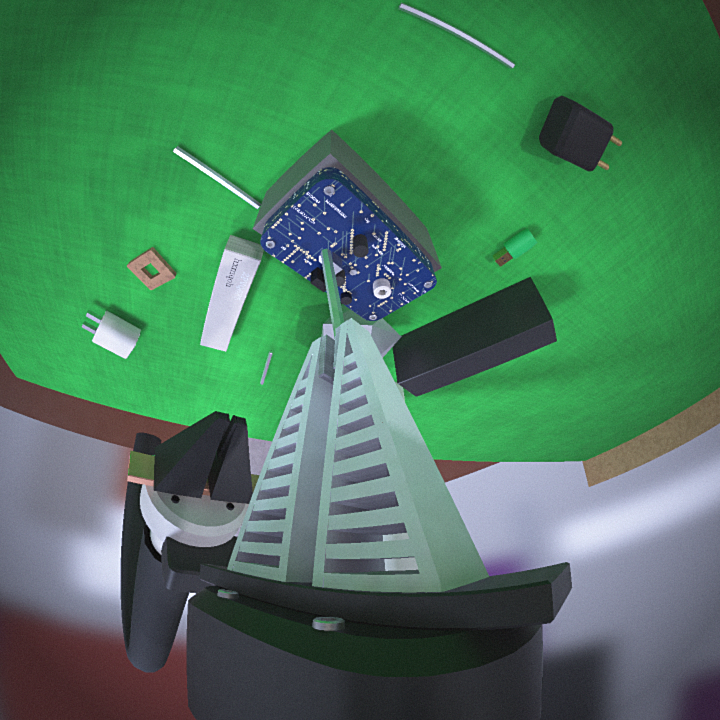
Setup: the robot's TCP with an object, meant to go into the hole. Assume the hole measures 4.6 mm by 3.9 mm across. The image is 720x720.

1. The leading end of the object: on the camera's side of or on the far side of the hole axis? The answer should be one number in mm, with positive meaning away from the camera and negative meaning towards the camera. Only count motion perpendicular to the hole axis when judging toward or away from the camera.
-35

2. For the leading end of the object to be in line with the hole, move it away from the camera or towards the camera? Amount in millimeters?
away, 35 mm

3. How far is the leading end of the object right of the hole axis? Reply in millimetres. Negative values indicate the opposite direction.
-24

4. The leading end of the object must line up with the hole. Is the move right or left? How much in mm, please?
right, 24 mm

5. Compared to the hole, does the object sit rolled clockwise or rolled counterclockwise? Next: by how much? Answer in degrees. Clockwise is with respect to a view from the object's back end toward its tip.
Can't tell exactly from this view: probably between 8° clockwise and 32° counterclockwise. I'd look again from closer, or from another side.

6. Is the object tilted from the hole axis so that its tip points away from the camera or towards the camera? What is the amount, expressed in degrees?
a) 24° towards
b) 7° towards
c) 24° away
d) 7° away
b

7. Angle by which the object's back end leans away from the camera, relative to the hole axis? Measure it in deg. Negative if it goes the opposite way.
+7

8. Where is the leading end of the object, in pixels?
[325, 251]

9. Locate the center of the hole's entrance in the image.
[382, 292]

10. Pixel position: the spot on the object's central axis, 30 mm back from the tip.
[336, 311]

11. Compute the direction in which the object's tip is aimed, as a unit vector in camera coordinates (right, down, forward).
[-0.18, -0.88, 0.44]

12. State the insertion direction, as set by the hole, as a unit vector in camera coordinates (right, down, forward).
[-0.06, -0.83, 0.55]

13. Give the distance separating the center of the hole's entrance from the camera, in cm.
15.9 cm

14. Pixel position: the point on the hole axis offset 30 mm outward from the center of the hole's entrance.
[389, 341]

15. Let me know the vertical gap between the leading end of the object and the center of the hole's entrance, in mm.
9 mm

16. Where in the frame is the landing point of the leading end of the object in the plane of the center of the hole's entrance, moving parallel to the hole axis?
[325, 239]
